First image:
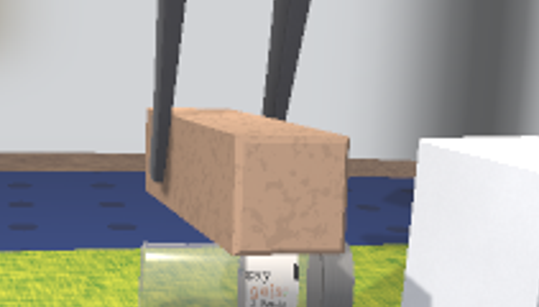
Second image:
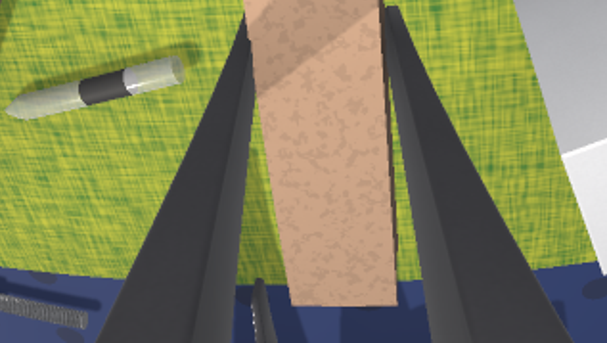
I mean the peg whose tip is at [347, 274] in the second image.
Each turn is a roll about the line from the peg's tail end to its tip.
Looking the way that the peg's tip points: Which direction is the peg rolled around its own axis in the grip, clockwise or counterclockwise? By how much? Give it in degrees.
6.0° clockwise

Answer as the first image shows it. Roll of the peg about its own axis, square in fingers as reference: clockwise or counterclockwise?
Counterclockwise

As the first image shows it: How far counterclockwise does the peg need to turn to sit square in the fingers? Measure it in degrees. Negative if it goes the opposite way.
-6.0
